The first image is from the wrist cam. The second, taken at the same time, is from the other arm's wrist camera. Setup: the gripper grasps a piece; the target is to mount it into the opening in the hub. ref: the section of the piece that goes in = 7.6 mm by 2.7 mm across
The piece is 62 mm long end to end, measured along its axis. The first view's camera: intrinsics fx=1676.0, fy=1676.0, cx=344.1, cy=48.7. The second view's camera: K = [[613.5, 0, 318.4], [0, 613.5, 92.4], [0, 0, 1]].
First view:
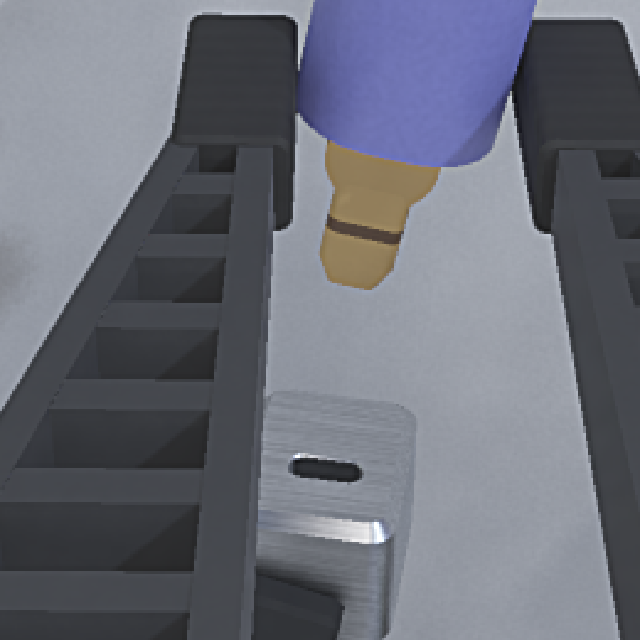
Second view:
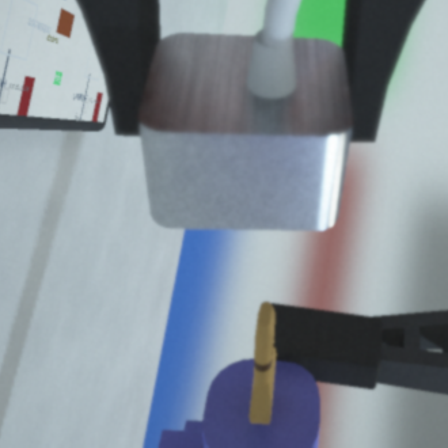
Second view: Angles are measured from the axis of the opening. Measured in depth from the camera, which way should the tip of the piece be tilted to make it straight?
Toward the camera
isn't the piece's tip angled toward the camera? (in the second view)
no
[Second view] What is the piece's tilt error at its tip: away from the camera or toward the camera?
The tip is off by 10° away from the camera.
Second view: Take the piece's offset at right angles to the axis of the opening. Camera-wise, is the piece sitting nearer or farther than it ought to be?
nearer
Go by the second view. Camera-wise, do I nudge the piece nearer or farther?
farther
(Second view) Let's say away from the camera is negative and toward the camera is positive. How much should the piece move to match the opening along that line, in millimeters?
-2.3 mm
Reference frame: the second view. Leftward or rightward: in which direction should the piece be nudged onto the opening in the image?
Leftward
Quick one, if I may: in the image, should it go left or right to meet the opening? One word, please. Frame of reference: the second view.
left
